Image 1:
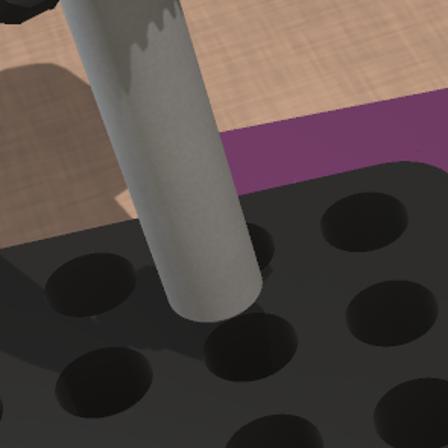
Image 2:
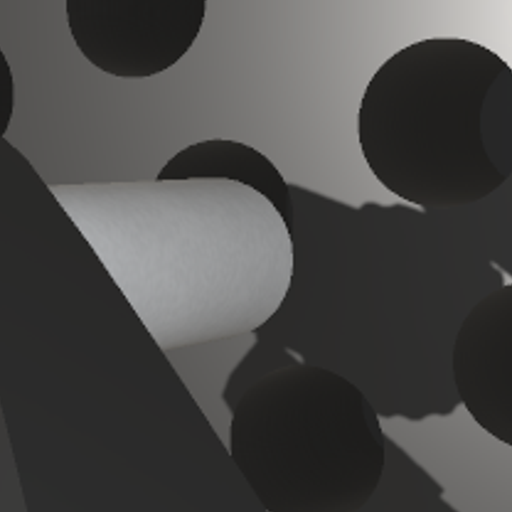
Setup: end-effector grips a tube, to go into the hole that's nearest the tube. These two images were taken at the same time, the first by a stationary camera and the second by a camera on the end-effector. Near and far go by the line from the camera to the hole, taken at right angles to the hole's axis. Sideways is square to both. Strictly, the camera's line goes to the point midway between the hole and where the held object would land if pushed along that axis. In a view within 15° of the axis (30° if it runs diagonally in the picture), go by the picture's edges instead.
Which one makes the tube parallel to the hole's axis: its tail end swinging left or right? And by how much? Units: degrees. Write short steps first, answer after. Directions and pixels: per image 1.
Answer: Leading end at [216, 292]
50 mm back along its center line: [136, 48]
If it were straight, that would be at [137, 47]
The difference has a component of 1.2 px left
At about 7.12 px/mm, that's 1.2 / 7.12 = 0.2 mm
Its tail end leans asin(0.2 / 50) = 0° that way
Final answer: 0°

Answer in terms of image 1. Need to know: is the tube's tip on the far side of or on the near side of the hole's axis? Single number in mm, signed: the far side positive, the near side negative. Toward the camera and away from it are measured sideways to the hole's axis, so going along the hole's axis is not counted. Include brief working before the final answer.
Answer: Image 1: leading end at [216, 292], hole at [250, 346]
Image 2: leading end at [220, 257], hole at [218, 218]
Let g be the gap along the axis, d the offset away from image 1's camera, and s the offset to the right in image 1
s ≈ -2.6 mm
In image 1 it looks 10.3 mm out along the axis: 0.71 g + 0.7 d = 10.3
In image 2 it looks 3.9 mm across the axis (down is positive): 0.94 d + 0.35 s = 3.9
Solving: g = 9.5 mm, d = 5.1 mm
Final answer: 5.1

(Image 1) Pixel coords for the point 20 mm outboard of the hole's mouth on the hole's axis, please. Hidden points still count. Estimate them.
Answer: [223, 262]

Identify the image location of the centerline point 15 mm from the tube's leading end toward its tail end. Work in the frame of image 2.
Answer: [150, 266]

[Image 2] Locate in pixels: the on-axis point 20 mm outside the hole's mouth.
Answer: [127, 227]

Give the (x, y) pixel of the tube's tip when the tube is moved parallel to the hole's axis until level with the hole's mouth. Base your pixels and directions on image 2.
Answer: [259, 252]

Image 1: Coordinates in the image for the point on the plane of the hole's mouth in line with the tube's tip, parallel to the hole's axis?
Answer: [229, 331]
